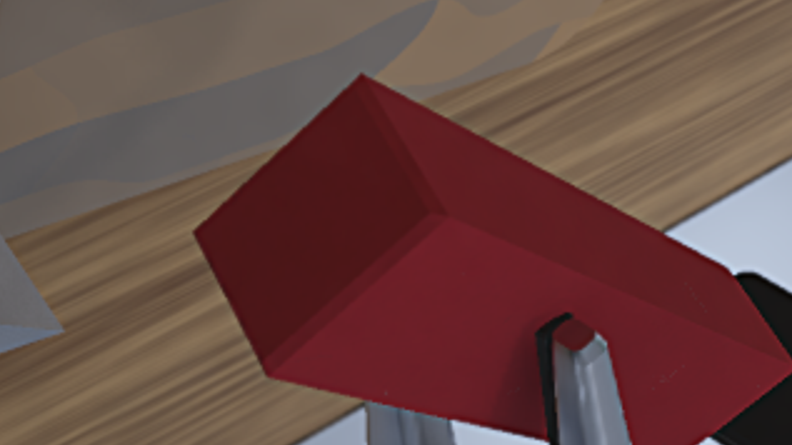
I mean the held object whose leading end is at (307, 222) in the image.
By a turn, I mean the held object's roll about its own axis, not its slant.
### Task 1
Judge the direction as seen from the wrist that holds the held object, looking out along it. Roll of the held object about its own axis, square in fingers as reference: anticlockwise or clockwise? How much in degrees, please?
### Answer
Anticlockwise, 23.1°

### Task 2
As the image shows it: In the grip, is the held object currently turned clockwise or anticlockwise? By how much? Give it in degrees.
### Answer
Clockwise, 23.1°

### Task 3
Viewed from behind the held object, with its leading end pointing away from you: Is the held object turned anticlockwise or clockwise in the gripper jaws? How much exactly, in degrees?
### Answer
Anticlockwise, 23.1°

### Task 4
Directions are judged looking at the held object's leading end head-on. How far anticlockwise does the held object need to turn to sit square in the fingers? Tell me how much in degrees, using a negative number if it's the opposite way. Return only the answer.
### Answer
+23.1
